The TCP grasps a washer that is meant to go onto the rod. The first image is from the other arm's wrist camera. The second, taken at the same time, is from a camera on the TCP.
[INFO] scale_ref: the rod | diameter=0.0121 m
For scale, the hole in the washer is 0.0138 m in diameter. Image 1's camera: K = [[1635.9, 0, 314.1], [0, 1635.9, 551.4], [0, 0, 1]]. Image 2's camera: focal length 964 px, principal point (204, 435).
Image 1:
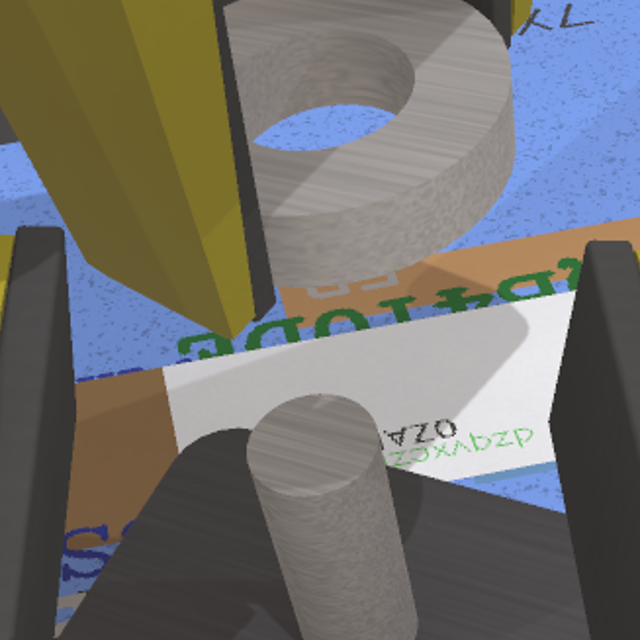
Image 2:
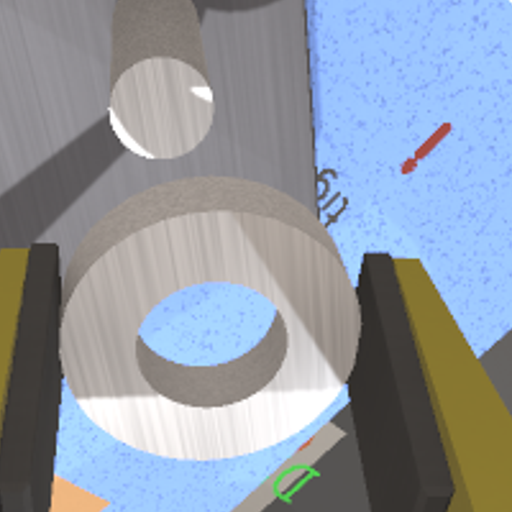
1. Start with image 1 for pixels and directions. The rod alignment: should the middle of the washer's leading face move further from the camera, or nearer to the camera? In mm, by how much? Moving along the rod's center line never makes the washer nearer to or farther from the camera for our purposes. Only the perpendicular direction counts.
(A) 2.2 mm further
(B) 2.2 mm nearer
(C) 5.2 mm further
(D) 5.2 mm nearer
A
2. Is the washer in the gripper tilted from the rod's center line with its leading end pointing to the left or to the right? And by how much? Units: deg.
Left, 1 deg
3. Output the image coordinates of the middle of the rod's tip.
(312, 444)
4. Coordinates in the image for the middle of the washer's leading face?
(330, 163)
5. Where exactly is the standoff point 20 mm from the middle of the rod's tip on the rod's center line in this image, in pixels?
(270, 283)
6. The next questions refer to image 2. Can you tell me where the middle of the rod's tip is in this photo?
(161, 110)
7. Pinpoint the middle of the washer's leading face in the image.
(204, 307)
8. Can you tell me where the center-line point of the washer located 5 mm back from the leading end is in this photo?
(210, 338)
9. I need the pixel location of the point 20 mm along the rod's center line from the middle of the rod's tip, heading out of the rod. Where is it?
(167, 189)
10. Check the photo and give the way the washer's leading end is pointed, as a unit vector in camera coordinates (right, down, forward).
[-0.10, -0.65, 0.75]
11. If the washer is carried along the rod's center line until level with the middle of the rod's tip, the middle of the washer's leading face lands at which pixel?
(187, 160)
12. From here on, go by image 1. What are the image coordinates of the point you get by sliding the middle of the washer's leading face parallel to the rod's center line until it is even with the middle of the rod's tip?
(388, 444)
